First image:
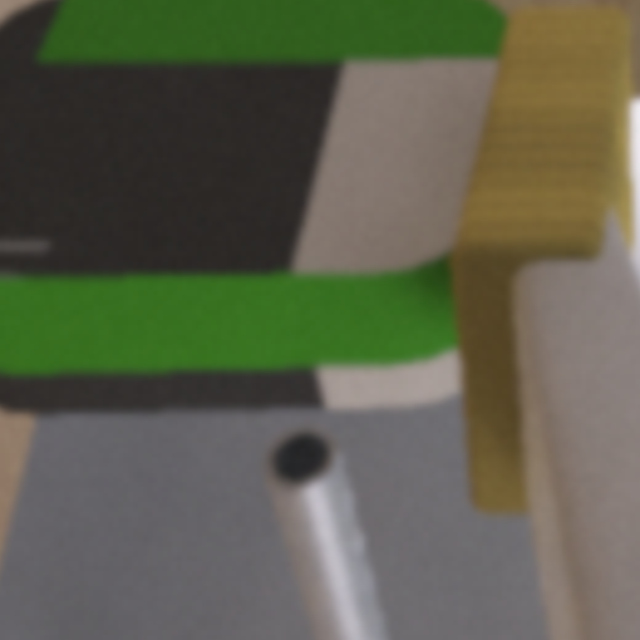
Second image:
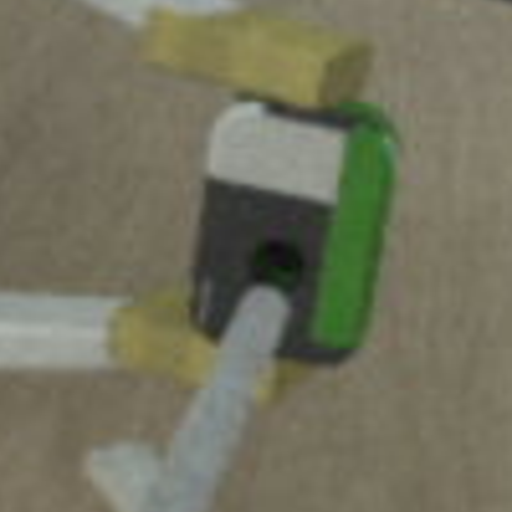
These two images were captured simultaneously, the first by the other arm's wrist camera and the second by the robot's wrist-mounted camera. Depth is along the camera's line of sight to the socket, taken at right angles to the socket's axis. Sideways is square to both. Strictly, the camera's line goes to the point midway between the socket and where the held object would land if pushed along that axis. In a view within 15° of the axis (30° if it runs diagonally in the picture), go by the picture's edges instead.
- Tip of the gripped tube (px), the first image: (301, 456)
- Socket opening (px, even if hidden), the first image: (203, 276)
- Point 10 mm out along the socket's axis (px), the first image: (228, 357)
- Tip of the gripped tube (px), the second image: (264, 309)
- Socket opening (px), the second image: (278, 268)
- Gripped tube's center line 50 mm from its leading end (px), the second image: (196, 459)
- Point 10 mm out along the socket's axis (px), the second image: (268, 289)
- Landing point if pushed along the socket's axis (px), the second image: (290, 253)
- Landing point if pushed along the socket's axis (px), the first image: (244, 261)
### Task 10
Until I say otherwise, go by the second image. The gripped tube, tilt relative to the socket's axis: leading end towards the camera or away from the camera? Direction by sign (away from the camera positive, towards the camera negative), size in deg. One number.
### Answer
-0.3
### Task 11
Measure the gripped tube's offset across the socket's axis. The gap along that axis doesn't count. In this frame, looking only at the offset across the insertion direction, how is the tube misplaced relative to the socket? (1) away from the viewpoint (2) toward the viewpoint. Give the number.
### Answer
2
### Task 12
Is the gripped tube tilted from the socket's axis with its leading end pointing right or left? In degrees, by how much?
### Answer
0.0 degrees
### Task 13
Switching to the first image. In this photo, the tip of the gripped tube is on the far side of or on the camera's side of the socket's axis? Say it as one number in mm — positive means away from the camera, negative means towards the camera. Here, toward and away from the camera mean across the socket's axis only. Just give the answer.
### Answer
0.1
